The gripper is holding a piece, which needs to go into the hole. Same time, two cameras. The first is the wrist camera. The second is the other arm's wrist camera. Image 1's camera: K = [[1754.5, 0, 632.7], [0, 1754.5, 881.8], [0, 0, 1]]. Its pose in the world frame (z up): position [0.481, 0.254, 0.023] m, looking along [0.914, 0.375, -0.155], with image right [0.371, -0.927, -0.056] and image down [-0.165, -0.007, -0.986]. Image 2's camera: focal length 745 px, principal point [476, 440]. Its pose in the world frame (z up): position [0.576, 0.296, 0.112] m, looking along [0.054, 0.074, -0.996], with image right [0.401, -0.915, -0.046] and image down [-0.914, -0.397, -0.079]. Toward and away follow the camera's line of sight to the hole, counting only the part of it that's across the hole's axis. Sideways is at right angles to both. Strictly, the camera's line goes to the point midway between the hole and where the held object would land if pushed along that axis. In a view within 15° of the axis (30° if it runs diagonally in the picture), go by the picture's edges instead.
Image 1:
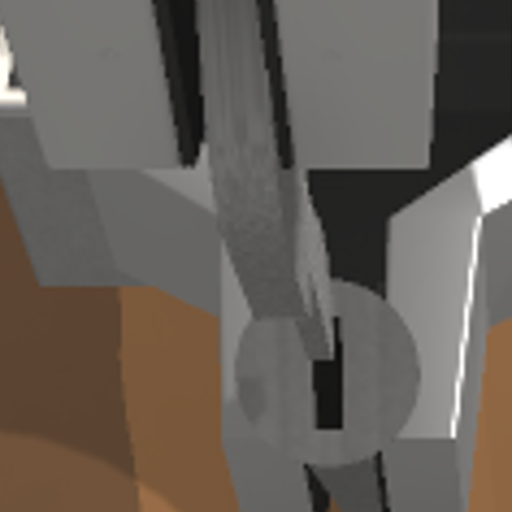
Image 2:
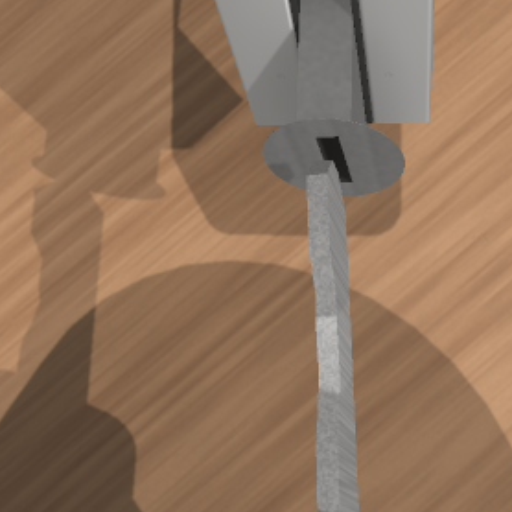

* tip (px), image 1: [319, 316]
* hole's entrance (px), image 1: [327, 373]
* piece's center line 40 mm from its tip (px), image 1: [262, 98]
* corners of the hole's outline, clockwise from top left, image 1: [311, 317], [341, 317], [343, 428], [314, 428]
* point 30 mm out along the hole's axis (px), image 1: [263, 249]
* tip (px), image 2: [325, 167]
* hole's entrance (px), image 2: [334, 160]
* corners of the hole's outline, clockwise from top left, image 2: [315, 136], [338, 136], [352, 182], [331, 182]
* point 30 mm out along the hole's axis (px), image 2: [329, 458]
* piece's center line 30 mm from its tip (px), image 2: [338, 483]
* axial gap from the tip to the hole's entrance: 2.8 mm
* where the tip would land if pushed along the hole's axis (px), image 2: [326, 140]
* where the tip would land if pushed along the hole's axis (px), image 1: [324, 326]
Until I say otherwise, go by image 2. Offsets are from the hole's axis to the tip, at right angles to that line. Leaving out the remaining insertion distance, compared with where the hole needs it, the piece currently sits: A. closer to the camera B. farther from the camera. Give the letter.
A
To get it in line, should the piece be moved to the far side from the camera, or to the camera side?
To the far side from the camera, 3.4 mm.
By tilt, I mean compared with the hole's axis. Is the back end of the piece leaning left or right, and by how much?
Right, 3°
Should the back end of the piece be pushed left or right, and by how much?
Left, 3°
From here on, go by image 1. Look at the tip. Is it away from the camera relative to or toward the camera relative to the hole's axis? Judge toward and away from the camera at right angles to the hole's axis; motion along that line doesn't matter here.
away
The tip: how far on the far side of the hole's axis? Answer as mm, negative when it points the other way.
3.2
